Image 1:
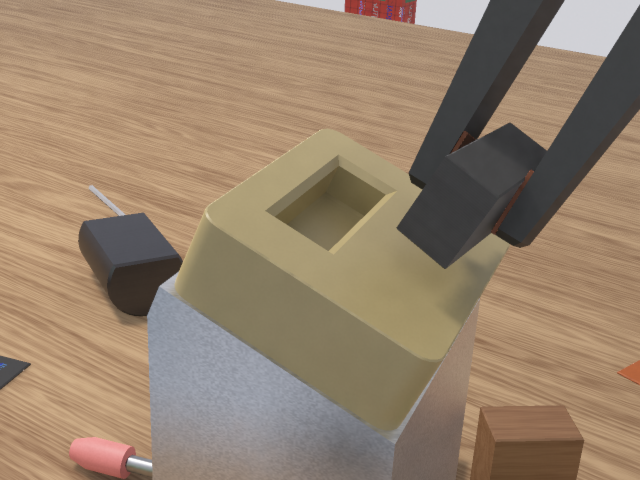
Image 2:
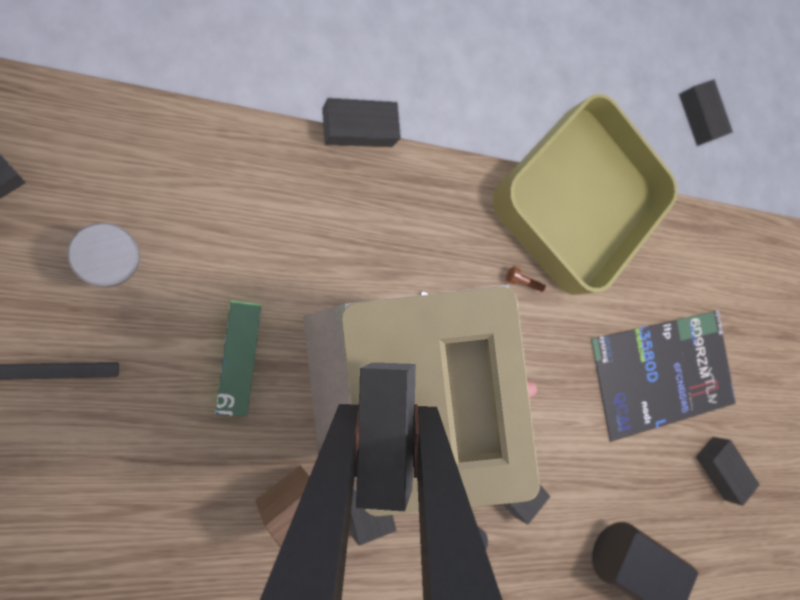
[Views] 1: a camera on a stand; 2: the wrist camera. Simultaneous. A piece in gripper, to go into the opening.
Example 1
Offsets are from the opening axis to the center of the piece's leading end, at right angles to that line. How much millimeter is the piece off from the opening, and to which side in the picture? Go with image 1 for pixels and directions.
30.1 mm to the right
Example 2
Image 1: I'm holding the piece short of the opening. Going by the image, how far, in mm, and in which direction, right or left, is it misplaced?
30.1 mm, right
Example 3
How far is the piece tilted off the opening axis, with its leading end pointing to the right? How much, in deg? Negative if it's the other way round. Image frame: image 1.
-4.6
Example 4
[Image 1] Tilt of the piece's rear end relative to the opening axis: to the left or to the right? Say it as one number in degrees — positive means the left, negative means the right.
-4.6
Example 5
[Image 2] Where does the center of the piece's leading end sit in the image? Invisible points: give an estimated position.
x=392, y=425
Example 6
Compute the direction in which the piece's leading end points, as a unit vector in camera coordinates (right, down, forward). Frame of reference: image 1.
[-0.45, 0.72, 0.52]
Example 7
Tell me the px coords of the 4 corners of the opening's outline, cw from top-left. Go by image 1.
x=275, y=212, x=341, y=160, x=389, y=189, x=329, y=247
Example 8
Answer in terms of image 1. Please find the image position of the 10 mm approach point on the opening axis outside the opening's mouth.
x=351, y=169
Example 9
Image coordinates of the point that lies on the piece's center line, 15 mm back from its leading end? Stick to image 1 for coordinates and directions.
x=486, y=181
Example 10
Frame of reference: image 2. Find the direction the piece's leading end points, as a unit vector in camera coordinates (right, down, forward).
[0.12, 0.03, 0.99]
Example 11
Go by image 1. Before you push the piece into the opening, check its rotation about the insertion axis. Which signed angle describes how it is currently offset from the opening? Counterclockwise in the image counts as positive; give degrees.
-8.1°
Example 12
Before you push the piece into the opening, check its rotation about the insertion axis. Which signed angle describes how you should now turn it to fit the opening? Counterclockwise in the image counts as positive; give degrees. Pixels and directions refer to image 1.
+8.1°
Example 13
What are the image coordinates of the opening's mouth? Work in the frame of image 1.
x=336, y=199
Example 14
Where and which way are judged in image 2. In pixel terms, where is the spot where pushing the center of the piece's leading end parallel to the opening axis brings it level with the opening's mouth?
x=393, y=420
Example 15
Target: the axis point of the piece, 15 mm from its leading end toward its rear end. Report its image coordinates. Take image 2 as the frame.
x=386, y=434
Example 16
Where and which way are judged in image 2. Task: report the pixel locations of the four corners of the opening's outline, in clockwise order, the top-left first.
x=445, y=343, x=488, y=339, x=503, y=459, x=459, y=464
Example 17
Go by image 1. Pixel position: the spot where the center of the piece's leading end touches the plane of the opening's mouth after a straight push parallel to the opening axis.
x=436, y=254
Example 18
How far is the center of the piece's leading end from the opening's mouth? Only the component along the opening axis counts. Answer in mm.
10.1 mm
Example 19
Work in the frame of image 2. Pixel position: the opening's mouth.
x=473, y=401
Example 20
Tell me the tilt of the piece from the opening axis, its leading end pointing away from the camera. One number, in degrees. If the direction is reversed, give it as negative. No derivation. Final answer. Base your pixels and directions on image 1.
0.7
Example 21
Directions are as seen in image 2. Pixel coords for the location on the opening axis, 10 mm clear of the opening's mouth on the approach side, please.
x=476, y=405
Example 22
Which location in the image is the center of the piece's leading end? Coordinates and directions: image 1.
x=454, y=225
